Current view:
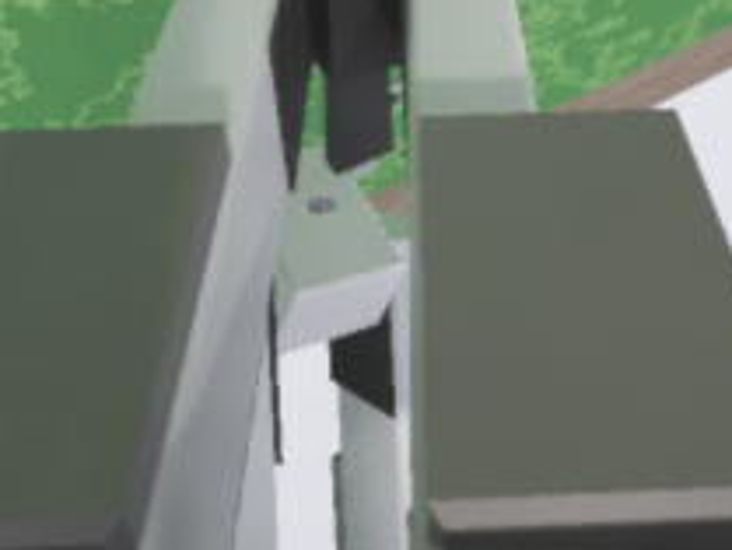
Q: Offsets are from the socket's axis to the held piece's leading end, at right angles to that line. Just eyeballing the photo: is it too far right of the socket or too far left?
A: It's too far right.

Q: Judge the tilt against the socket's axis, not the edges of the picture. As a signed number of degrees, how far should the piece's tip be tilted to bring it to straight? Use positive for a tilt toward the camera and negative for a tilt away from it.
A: +10°

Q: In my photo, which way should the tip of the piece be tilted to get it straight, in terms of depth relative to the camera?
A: Toward the camera

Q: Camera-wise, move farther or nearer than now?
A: Farther

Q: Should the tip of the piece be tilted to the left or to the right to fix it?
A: The tip should be tilted to the left.
